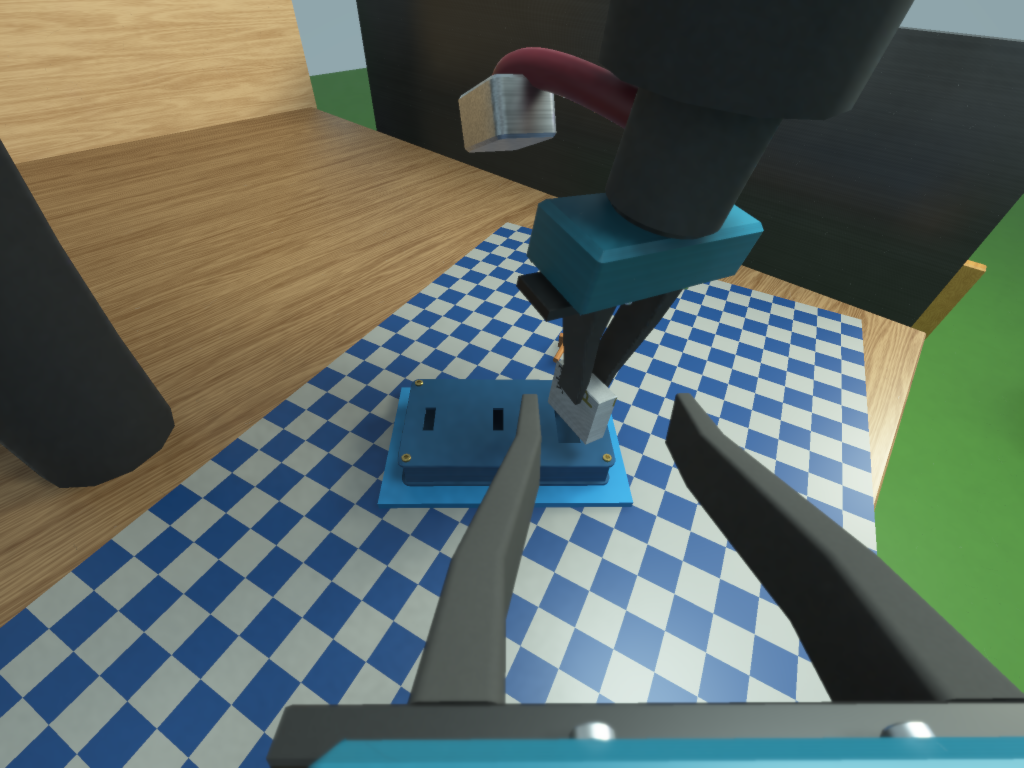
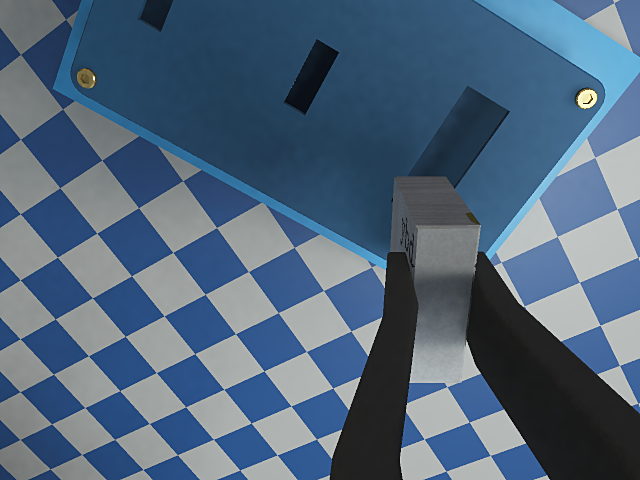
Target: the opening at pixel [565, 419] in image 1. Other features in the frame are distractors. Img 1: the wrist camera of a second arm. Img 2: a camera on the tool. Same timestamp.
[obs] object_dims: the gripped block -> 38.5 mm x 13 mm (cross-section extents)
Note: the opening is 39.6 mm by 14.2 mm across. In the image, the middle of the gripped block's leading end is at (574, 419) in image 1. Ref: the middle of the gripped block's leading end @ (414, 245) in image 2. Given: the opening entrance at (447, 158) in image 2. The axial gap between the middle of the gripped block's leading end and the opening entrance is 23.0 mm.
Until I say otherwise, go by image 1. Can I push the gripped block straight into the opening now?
No. Swing the gripped block's tail end 3 degrees left and 4 degrees closer to the camera, pivoting on its leading end. Twist it 29 degrees clockwise, as seen from its tail end. Shift the gripped block 5.1 mm left and 19.4 mm farther from the camera. Then push it straight in.
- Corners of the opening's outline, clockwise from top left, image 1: (552, 397), (572, 397), (580, 442), (558, 442)
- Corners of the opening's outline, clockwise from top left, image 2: (467, 85), (510, 111), (429, 224), (390, 201)
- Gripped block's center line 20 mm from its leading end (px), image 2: (428, 280)
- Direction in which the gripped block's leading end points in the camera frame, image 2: [0.00, -0.40, 0.92]
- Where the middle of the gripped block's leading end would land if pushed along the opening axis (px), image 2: (409, 213)
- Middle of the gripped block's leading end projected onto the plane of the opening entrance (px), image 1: (569, 443)
